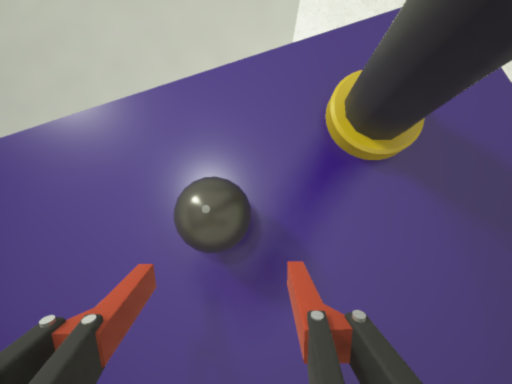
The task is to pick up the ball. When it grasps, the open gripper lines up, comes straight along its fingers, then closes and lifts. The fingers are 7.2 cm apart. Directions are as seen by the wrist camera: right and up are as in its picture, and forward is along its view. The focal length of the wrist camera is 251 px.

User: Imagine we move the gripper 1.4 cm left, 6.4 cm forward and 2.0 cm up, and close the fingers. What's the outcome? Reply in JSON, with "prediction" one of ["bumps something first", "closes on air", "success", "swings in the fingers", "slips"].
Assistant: {"prediction": "success"}
